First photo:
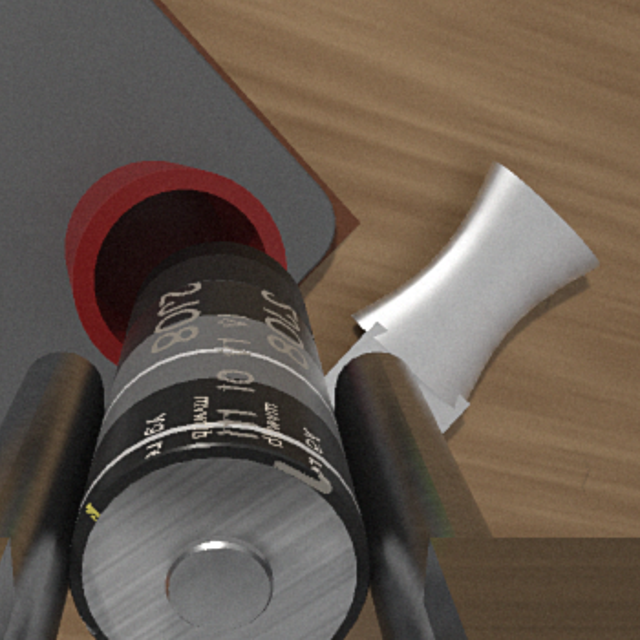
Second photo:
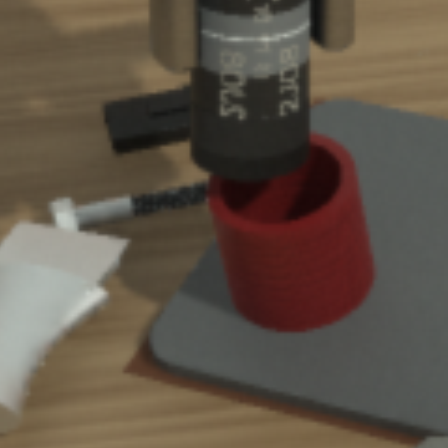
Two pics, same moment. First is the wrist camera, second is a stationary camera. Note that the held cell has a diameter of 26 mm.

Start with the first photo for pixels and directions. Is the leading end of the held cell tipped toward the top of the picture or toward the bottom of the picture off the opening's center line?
Up

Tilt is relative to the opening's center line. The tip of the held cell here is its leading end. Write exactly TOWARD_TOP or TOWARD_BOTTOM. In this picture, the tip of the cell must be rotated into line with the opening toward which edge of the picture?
TOWARD_BOTTOM

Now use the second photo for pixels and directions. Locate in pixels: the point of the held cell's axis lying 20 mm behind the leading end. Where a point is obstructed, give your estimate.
(250, 72)

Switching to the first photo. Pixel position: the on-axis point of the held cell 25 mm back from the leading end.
(219, 415)

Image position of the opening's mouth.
(183, 277)

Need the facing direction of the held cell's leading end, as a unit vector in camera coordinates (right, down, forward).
[0.00, -0.28, 0.96]

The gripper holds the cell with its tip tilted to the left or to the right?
The tip is tilted to the right.

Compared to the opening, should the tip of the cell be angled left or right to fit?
Left.

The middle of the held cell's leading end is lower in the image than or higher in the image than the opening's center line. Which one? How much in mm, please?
6 mm lower

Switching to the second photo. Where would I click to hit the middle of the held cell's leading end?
(249, 155)

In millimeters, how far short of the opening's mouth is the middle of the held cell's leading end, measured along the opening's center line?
5 mm

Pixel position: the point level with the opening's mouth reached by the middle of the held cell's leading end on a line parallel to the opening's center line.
(253, 171)

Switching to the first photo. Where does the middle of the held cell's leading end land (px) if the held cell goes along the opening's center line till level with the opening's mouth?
(211, 314)

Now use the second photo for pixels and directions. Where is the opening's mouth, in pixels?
(281, 181)

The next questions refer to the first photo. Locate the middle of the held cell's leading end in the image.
(219, 322)

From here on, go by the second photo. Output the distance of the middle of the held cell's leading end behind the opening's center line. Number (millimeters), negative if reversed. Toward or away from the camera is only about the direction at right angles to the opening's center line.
5

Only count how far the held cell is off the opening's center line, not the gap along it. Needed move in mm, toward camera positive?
5 mm

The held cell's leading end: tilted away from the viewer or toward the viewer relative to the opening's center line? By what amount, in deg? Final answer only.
13 degrees toward
